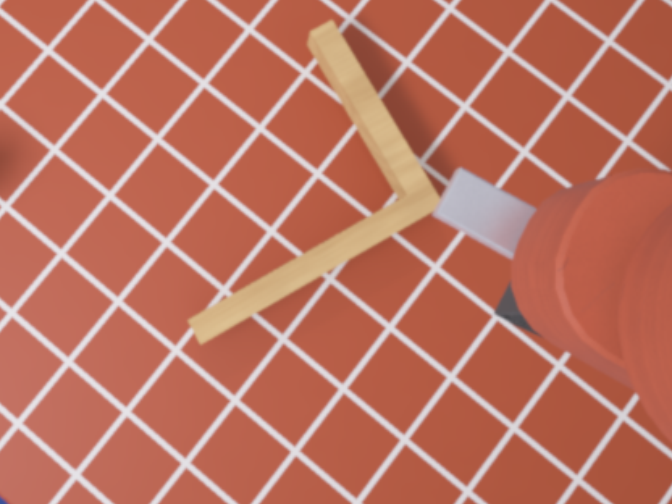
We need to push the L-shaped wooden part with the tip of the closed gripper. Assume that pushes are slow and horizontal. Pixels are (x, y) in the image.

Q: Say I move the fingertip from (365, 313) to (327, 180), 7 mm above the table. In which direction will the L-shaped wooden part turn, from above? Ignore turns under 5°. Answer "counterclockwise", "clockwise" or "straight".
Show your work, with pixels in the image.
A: In the image, it goes mostly up.
The center of mass is at (336, 198).
The push's line passes through the center of mass.
Pushing up, through the center of mass, slides it with almost no turn.
Answer: straight
